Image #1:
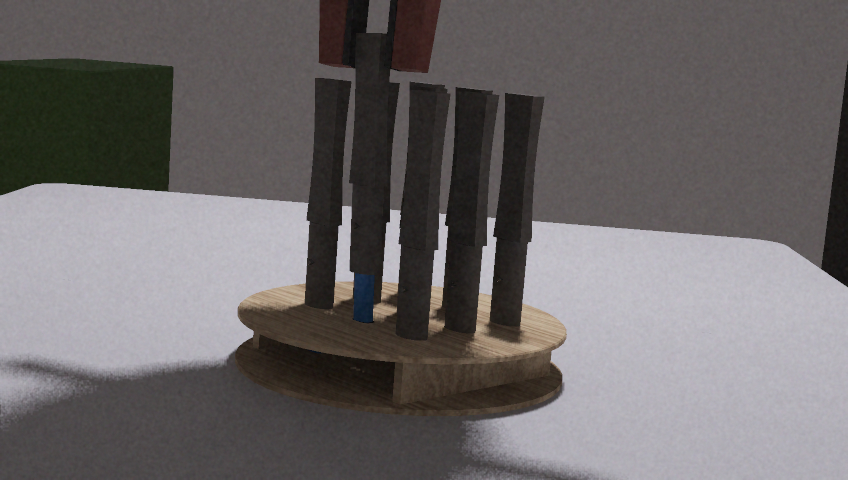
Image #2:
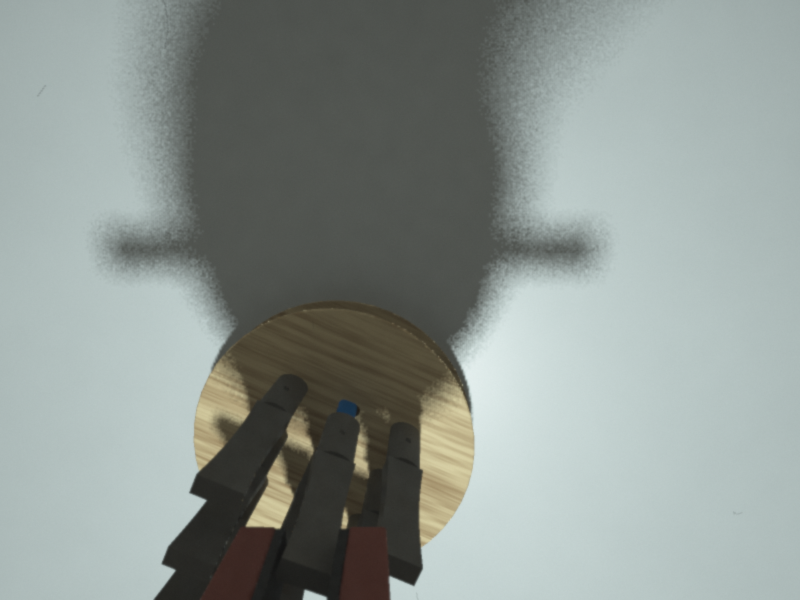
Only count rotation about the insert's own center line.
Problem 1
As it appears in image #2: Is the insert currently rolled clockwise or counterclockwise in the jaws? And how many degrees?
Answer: 23° clockwise
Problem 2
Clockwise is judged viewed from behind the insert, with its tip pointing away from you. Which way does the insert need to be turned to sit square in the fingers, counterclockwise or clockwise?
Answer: Counterclockwise
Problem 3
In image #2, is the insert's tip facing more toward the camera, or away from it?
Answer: Away
